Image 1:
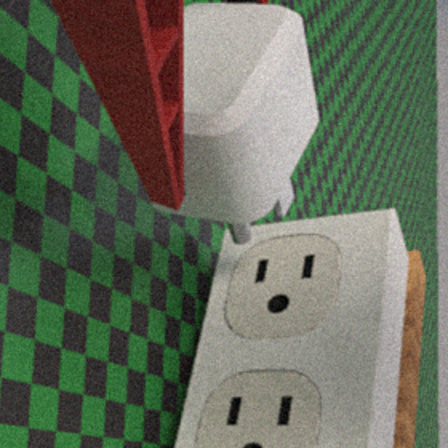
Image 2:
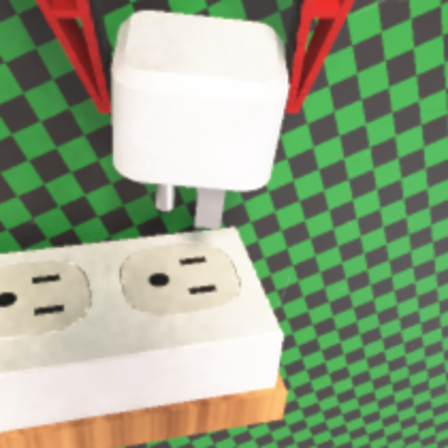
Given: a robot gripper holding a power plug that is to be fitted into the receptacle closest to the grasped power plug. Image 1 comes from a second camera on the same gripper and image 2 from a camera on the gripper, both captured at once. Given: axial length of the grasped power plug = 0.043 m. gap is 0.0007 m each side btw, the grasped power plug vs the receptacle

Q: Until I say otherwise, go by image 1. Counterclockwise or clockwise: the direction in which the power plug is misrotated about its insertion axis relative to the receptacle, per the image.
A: clockwise

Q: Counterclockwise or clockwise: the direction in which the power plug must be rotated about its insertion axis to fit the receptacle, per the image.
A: counterclockwise

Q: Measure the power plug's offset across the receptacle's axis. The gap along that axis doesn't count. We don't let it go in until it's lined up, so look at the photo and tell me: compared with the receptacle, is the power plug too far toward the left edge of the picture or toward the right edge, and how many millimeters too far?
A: Toward the right edge, 1.0 mm

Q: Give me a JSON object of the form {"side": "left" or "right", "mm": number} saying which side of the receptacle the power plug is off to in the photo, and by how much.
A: {"side": "right", "mm": 1.0}

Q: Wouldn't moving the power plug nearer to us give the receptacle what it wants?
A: Yes

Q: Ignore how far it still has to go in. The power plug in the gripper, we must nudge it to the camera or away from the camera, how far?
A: To the camera, 1.8 mm.

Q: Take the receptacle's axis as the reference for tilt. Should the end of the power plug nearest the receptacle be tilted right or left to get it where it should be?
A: right
